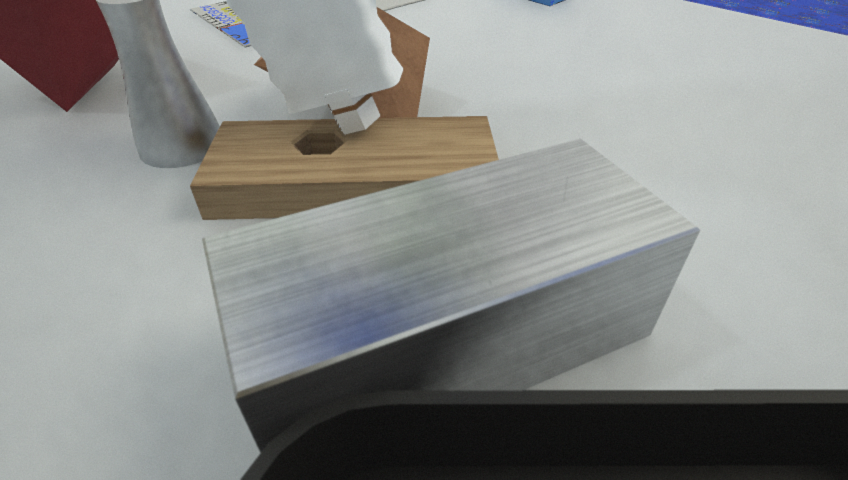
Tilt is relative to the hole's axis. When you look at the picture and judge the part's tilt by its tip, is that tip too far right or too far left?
The tip is too far right.

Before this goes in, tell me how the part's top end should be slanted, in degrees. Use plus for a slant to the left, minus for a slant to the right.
-18.2°

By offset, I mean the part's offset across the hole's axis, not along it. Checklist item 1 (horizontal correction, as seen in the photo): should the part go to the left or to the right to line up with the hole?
Left

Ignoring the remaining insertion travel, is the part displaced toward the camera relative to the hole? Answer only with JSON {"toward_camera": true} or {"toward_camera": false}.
{"toward_camera": false}

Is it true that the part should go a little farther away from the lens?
No

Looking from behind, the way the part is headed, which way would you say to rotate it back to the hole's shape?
Counterclockwise.

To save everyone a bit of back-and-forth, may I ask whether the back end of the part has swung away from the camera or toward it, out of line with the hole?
Away

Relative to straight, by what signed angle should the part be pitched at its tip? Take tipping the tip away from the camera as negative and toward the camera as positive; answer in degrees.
-3.9°

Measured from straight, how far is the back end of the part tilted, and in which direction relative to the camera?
3.9°, away from the camera
